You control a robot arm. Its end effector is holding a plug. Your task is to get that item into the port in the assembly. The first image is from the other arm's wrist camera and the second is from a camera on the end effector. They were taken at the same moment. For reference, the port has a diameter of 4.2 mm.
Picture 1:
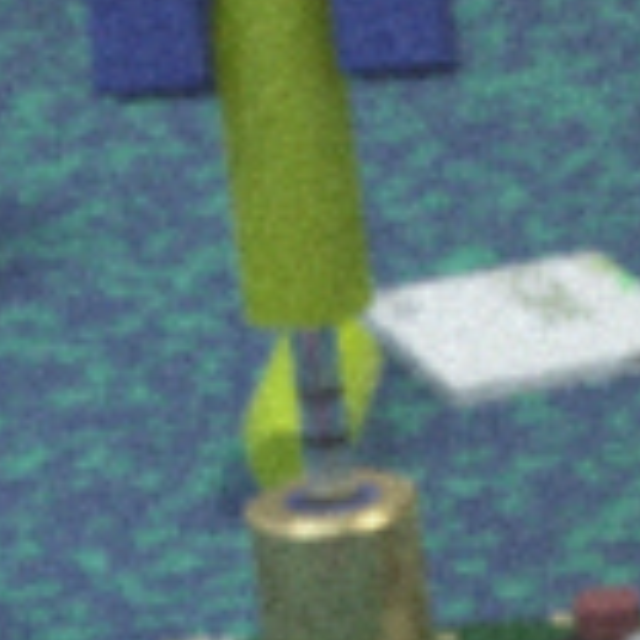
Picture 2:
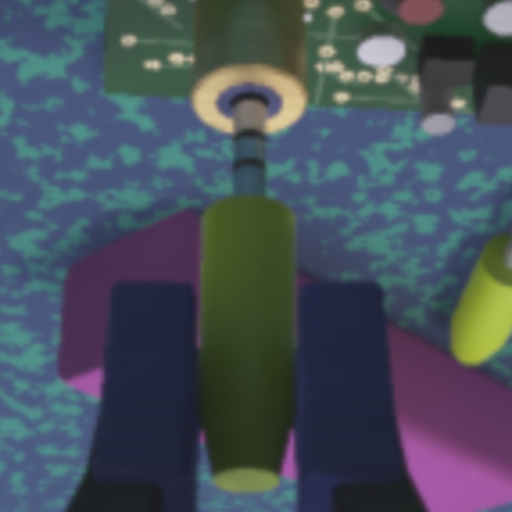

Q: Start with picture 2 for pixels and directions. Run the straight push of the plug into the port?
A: Yes. It's lined up and straight, so slide it straight in.
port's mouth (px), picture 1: (332, 498)
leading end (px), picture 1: (332, 497)
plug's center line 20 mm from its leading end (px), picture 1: (300, 229)
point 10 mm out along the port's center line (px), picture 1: (316, 365)
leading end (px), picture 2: (250, 106)
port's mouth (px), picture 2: (249, 103)
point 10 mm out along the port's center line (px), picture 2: (249, 183)
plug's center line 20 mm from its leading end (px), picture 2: (248, 271)
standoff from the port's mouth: 0 mm
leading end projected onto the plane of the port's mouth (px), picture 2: (250, 104)
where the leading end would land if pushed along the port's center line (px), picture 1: (333, 499)
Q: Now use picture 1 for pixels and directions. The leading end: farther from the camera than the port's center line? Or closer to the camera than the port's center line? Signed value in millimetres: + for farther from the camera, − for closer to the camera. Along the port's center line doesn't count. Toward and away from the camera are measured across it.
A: 0
